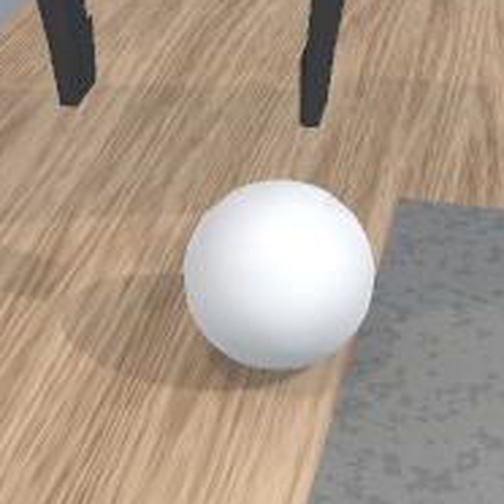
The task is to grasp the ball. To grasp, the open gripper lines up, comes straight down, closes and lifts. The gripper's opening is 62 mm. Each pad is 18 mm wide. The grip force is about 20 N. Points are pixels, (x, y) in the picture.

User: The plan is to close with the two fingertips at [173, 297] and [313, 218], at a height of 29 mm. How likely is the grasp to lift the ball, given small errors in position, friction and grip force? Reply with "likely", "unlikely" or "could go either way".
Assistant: likely
